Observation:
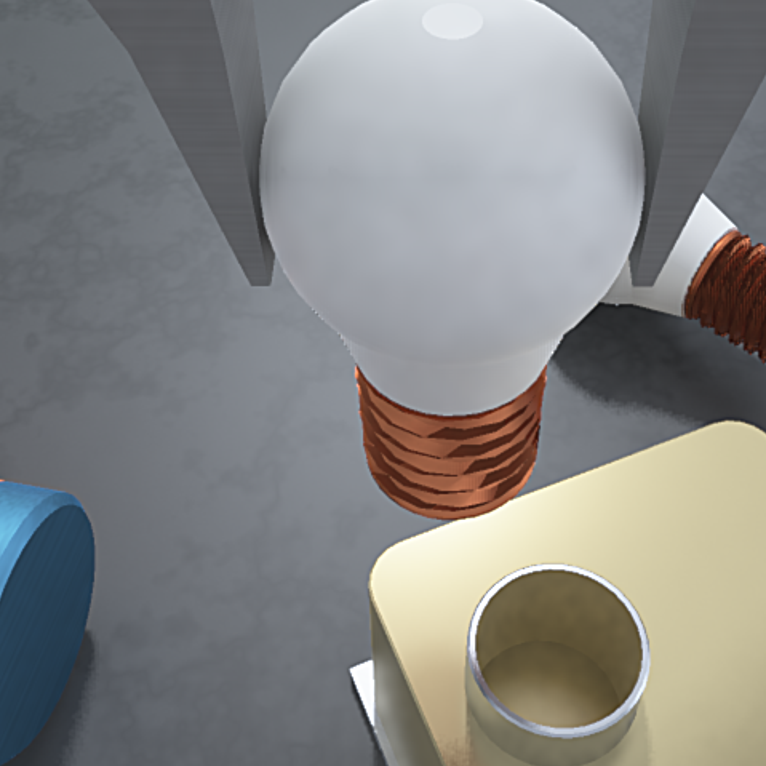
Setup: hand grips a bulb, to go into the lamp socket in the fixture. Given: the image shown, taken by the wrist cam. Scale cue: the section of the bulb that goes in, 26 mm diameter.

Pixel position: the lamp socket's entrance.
x=558, y=644
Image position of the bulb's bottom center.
x=451, y=448
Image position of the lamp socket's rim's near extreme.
x=552, y=727
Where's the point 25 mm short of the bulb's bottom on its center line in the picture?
x=451, y=339
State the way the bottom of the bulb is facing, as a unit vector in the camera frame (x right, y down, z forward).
[0.00, 0.69, 0.72]
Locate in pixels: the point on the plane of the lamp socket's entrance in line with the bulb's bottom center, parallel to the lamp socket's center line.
x=446, y=561
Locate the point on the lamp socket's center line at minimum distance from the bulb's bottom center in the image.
x=579, y=537
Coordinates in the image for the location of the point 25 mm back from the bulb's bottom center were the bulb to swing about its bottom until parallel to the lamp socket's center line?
x=456, y=339
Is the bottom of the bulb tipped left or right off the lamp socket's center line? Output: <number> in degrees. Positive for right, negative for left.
1.3
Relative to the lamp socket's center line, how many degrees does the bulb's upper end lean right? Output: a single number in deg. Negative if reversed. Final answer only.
-1.3
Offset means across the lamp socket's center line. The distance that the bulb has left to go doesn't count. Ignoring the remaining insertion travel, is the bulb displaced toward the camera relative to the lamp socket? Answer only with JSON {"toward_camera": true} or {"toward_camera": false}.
{"toward_camera": false}
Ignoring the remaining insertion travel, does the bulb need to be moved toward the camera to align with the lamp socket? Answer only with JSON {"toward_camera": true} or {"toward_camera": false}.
{"toward_camera": true}
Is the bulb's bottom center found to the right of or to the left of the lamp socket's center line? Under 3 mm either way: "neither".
Left
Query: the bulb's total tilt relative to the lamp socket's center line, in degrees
1.4
